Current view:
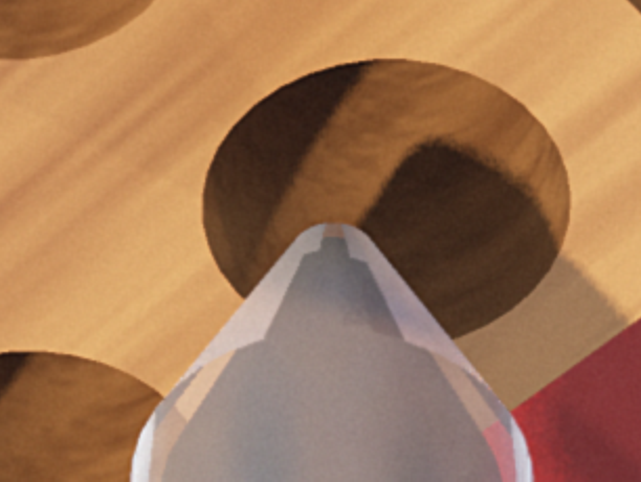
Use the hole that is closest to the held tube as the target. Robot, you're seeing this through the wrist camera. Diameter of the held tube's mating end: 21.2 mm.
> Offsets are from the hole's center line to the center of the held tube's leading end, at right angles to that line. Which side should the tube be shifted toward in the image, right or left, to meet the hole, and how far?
Right, 3 mm

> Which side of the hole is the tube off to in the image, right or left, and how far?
Left, 3 mm

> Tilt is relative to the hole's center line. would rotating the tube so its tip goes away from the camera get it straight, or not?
no

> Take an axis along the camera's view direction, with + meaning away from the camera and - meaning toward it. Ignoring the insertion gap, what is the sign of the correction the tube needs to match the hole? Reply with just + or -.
-

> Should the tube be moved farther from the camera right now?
No
